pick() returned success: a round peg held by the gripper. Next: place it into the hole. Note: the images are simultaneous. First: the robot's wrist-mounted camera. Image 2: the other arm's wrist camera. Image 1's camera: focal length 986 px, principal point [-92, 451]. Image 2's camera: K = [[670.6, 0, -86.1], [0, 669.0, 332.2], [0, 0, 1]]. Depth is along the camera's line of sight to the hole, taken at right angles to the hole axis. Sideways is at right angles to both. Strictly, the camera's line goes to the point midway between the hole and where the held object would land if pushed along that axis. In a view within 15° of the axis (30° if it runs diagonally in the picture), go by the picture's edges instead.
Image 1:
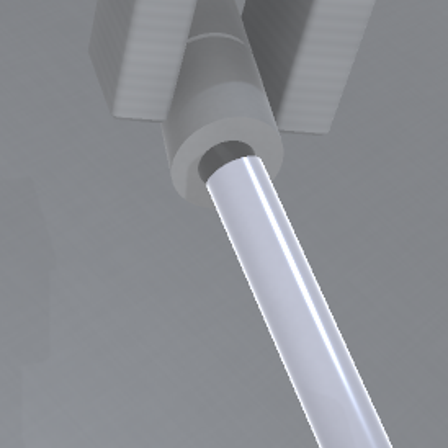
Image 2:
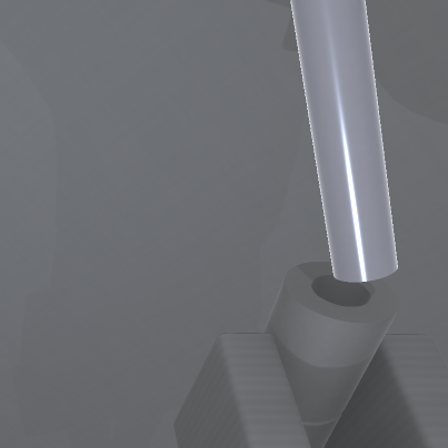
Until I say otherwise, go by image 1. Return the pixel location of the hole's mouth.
[226, 164]
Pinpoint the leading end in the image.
[233, 173]
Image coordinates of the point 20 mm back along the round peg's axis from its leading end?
[304, 333]
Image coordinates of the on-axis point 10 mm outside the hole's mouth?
[241, 221]
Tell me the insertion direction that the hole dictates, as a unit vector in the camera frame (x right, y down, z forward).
[0.04, -0.79, 0.61]
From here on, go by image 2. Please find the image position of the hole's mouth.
[340, 290]
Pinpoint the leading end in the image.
[365, 270]
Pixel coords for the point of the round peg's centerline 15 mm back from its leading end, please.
[347, 144]
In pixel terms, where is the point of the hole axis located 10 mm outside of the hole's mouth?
[373, 218]
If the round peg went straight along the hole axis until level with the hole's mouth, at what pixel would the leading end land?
[351, 299]
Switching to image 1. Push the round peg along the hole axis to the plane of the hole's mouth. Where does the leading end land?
[227, 150]
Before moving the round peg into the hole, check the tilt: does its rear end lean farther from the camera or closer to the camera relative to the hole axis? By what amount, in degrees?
26 deg farther
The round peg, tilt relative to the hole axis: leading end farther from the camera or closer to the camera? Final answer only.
closer
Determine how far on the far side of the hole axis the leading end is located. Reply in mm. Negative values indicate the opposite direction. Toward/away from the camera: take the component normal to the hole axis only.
-1.8
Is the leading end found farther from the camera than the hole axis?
no
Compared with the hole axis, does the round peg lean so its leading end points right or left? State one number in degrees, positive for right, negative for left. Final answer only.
-8
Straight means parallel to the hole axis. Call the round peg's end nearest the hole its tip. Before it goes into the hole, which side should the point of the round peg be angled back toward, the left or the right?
It should be angled back toward the right.
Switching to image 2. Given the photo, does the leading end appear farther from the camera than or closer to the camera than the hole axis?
closer
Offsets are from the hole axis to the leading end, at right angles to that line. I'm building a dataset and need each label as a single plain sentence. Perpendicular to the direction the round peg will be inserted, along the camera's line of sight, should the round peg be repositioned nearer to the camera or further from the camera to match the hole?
It should be repositioned further from the camera.
